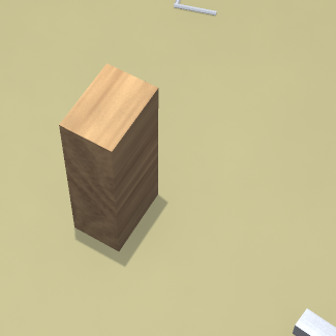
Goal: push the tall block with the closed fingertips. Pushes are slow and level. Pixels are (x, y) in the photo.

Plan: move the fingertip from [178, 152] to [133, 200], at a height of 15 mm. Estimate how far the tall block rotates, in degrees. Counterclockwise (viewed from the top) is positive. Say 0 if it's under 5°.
-24
